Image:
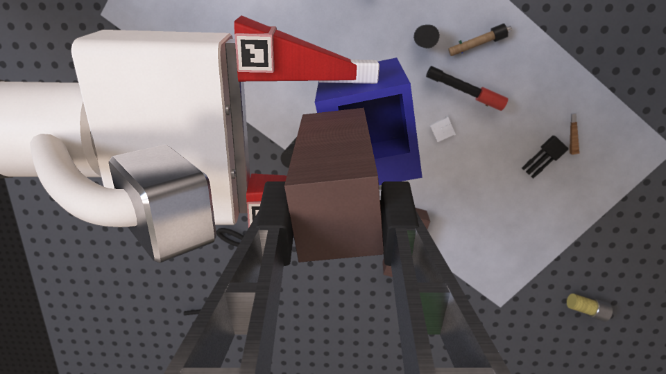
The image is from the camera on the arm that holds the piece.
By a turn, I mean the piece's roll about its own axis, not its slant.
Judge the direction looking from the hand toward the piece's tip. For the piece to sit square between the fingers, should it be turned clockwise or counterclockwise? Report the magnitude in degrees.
6° clockwise
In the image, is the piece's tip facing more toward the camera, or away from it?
Away
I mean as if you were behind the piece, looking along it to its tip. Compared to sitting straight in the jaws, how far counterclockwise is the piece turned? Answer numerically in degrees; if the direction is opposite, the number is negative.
6
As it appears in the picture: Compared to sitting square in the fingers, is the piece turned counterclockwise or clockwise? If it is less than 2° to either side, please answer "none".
Counterclockwise
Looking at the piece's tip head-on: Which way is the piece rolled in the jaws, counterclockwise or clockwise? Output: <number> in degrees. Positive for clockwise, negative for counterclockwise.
6
